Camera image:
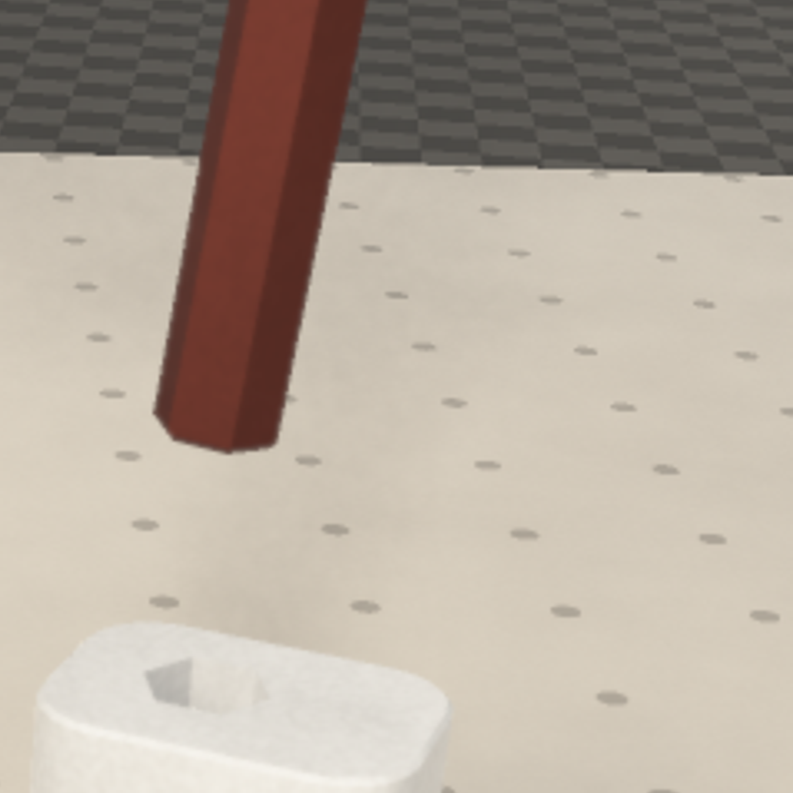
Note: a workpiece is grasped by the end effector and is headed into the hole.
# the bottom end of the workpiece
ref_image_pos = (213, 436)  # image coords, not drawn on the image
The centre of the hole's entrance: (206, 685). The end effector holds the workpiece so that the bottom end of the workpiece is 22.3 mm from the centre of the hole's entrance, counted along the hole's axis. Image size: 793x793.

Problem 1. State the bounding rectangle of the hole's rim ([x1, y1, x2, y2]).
[144, 658, 268, 712]

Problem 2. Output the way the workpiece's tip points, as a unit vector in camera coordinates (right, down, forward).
[-0.14, 0.89, 0.42]

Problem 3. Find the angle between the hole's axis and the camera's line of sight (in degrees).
65.2°

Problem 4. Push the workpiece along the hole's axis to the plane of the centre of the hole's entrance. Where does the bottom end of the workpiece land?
(189, 701)

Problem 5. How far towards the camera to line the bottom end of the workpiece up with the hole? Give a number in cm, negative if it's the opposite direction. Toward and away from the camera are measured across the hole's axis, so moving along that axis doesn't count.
-0.34

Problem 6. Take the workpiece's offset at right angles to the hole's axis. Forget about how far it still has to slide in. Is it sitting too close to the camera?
Yes

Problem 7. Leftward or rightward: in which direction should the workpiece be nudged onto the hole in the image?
Rightward

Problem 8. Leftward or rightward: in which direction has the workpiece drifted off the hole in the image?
Leftward

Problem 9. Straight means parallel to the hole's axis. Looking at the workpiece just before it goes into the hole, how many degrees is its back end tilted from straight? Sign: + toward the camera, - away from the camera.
-3.9°

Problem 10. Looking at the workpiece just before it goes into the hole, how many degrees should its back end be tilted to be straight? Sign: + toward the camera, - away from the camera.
+3.9°
